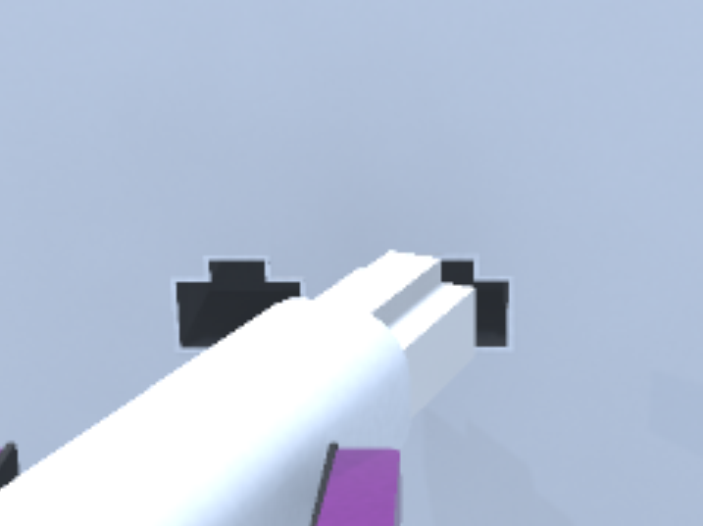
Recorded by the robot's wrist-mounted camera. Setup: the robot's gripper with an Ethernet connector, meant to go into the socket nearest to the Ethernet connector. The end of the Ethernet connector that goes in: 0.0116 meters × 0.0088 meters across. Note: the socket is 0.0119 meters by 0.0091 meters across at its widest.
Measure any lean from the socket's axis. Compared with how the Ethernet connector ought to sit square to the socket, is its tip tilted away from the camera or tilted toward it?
Toward it
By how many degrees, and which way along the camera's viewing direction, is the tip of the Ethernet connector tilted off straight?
2° toward the camera
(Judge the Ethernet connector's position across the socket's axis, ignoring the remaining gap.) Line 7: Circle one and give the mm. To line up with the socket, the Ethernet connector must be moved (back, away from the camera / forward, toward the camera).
Back, away from the camera, 4 mm
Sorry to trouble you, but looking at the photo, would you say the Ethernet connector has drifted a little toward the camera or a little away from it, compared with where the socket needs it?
toward
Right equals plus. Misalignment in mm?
-3 mm
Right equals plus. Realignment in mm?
3 mm
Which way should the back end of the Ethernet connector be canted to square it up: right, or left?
It should be canted right.
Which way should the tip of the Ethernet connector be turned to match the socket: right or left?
Left
